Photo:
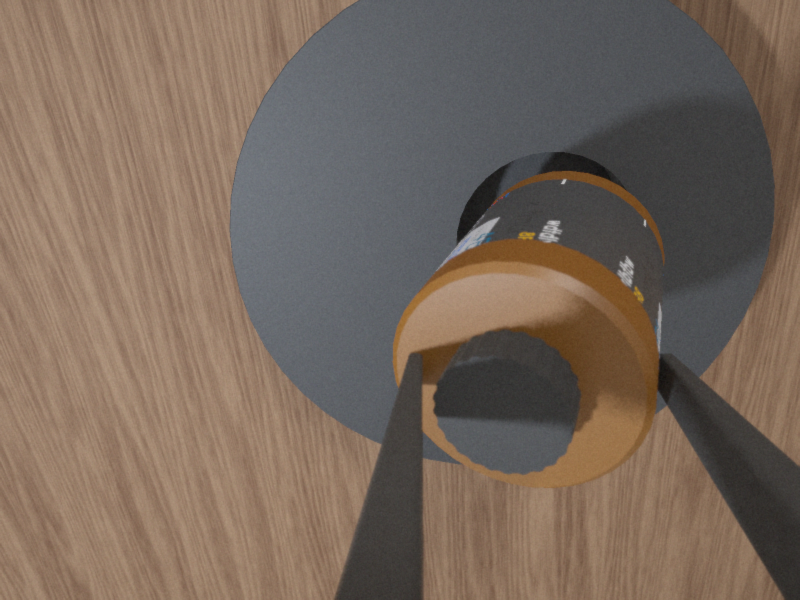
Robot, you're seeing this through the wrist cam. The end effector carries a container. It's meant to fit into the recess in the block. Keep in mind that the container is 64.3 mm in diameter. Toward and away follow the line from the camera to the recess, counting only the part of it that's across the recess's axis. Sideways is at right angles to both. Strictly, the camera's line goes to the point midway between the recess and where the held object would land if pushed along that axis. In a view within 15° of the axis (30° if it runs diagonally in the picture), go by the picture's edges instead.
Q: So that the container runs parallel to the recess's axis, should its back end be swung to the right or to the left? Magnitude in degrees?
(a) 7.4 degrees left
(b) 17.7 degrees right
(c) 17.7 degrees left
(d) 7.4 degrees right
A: b
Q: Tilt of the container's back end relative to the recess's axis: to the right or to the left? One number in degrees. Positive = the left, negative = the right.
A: 17.7
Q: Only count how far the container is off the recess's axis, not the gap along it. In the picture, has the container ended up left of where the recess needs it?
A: No
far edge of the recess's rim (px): (580, 311)
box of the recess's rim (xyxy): [456, 151, 636, 319]
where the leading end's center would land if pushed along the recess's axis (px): (555, 241)
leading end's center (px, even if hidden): (564, 259)
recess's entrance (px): (545, 241)
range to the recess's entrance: 23.7 cm
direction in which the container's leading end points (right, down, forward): [0.38, -0.43, 0.82]
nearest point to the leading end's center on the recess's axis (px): (554, 259)
